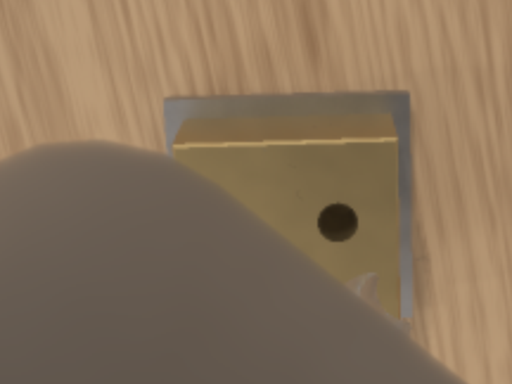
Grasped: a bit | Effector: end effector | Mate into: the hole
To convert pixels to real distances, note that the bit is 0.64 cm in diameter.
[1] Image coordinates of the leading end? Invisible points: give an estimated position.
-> [356, 287]
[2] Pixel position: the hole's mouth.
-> [337, 222]
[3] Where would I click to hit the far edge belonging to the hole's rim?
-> [339, 242]
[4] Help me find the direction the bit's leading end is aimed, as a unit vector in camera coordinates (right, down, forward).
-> [-0.24, -0.34, 0.91]
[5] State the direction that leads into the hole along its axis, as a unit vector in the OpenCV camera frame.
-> [-0.05, -0.31, 0.95]
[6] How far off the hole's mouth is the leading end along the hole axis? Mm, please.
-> 42.2 mm
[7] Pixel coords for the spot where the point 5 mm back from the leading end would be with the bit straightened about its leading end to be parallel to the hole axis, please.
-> [358, 301]
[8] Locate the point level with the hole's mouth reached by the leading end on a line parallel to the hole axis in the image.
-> [348, 199]
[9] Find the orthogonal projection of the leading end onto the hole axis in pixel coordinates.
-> [343, 316]
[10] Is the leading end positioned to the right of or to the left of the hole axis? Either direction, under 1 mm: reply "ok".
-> Right
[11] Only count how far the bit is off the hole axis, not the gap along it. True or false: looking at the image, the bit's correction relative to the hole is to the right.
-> False
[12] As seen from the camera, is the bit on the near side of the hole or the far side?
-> near
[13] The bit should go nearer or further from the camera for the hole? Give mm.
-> Further, 3.8 mm.
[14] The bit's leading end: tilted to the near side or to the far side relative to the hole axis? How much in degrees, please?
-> Near side, 3 degrees
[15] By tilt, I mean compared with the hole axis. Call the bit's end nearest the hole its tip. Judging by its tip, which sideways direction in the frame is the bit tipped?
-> Left
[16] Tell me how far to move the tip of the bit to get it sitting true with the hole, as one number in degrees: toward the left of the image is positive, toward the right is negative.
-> -11°
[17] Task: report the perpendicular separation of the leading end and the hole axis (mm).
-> 4.3 mm
